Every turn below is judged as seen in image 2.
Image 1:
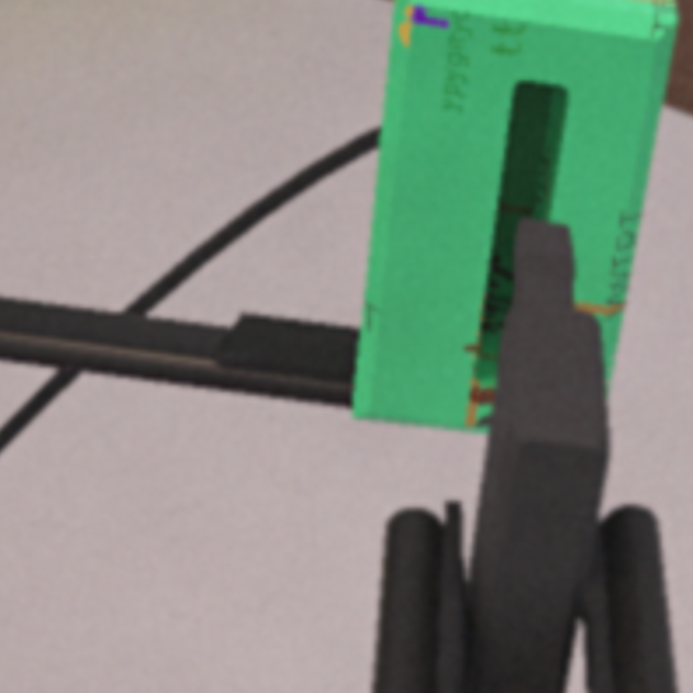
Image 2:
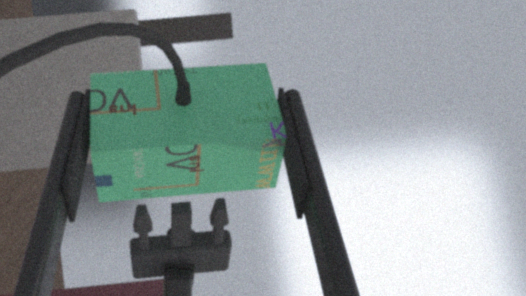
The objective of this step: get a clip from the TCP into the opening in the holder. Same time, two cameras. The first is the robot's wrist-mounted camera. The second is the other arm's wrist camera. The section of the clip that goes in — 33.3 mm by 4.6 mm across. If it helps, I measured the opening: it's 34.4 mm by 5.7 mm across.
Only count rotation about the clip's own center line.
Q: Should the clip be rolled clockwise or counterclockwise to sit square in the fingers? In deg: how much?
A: clockwise, 9°
